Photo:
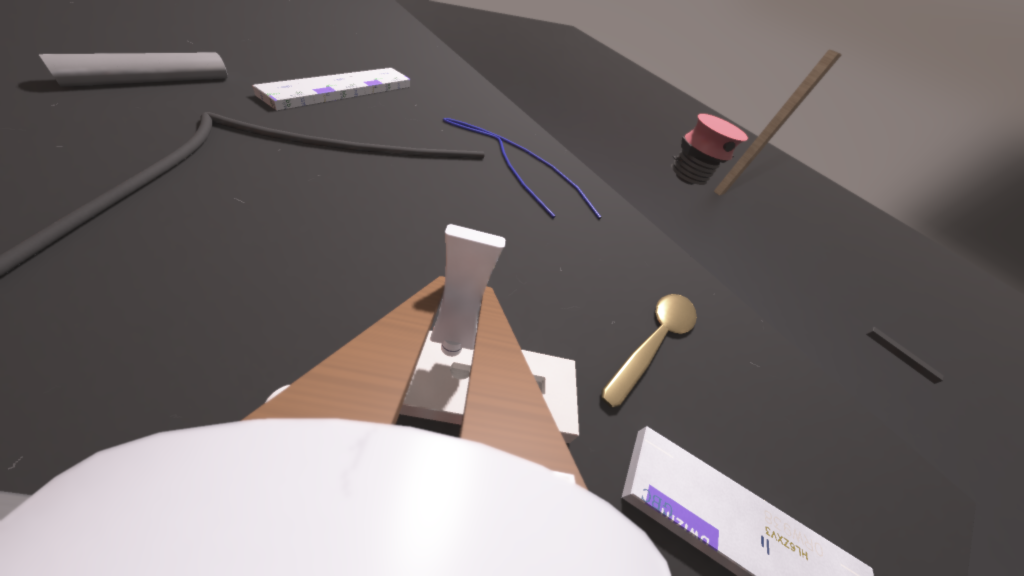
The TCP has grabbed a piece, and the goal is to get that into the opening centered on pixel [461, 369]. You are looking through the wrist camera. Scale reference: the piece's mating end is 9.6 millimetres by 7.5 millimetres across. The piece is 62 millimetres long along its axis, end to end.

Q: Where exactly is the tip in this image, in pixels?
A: (451,348)
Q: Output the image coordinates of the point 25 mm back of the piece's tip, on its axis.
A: (459,311)
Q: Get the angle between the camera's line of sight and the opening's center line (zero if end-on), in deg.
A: 28
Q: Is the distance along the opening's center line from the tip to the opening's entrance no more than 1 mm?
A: No
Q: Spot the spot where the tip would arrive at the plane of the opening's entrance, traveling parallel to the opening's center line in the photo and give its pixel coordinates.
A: (449,356)
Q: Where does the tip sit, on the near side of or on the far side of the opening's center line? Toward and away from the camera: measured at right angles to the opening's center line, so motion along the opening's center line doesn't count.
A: Far side
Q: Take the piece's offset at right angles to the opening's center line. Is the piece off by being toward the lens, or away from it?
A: Away from the lens, 5.0 mm.
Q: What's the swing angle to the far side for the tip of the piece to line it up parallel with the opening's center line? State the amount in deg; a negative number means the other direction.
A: 7
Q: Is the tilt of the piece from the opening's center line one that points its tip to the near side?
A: Yes
